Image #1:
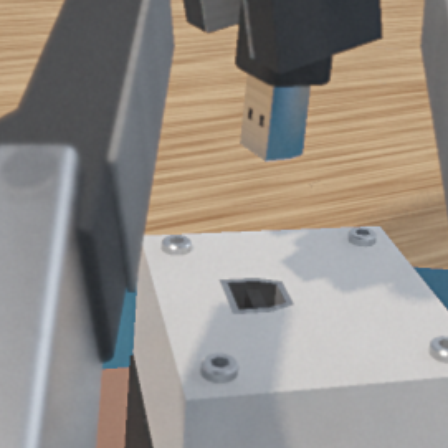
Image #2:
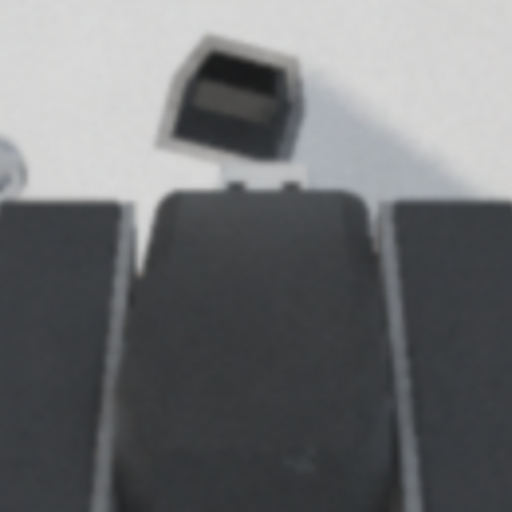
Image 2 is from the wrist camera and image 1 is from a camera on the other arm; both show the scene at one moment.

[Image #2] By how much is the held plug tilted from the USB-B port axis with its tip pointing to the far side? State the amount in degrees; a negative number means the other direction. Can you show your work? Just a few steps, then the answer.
If it were straight, the held plug would be seen about 19° from end-on
It's seen about 17° from end-on
Its tail end leans 19 - 17 = 2° to the near side, so its tip points to the far side
So: +2
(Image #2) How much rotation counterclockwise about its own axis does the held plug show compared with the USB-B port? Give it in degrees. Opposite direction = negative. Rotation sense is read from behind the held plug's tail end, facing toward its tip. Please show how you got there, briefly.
Across its tip, its midline runs from (205, 213) to (324, 214)
Matched to the USB-B port, that would run from (207, 198) to (321, 229)
So it's rolled about 15° counterclockwise
So: +15
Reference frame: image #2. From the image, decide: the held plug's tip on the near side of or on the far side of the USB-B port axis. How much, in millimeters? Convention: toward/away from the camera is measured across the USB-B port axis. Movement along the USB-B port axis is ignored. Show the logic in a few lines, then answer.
Image #2: tip at (264, 214), USB-B port at (235, 105)
Image #1: tip at (273, 151), USB-B port at (257, 294)
Let g be the gap along the axis, d the offset away from image #2's camera, and s the offset to the right in image #2
s ≈ 2.2 mm
In image #2 it looks 7.3 mm out along the axis: 0.27 g + 0.96 d - 0.02 s = 7.3
In image #1 it looks 20.9 mm out along the axis: 0.88 g - 0.24 d - 0.41 s = 20.9
Solving: g = 24.9 mm, d = 0.6 mm
So: Far side, 0.6 mm
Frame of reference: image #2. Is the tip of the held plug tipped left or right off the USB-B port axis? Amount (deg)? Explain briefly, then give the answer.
Tip at (264, 214)
30 mm back along its center line: (256, 374)
If it were straight, that would be at (267, 393)
The difference has a component of 11.1 px left
At about 18.68 px/mm, that's 11.1 / 18.68 = 0.6 mm
Its tail end leans asin(0.6 / 30) = 1° that way, so its tip points right
So: Right, 1°
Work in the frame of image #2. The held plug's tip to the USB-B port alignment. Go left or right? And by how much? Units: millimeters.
Left, 2.2 mm
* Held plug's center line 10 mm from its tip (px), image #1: (279, 88)
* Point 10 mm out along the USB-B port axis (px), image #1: (262, 236)
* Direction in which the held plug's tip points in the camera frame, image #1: [-0.11, 0.98, 0.15]
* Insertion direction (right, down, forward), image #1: [-0.09, 0.98, 0.19]
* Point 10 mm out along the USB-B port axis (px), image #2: (234, 141)
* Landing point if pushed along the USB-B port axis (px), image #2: (263, 113)
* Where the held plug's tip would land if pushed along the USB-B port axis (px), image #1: (260, 301)
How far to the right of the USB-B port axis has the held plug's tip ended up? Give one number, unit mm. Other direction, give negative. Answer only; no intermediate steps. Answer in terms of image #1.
+0.6
